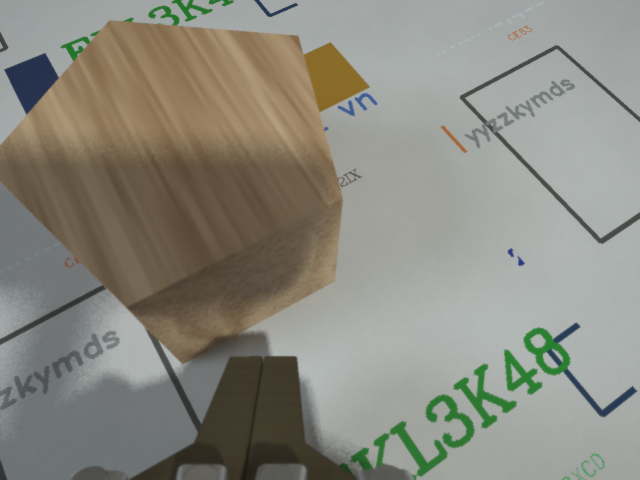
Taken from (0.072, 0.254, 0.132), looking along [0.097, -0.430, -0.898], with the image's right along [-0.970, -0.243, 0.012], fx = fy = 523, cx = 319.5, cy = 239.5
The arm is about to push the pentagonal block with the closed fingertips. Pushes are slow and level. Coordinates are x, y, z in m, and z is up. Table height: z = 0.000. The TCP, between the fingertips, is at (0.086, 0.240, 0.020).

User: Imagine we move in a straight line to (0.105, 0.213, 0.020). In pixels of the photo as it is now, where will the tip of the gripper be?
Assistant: (221, 268)

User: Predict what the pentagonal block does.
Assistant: It slides along with almost no turn.
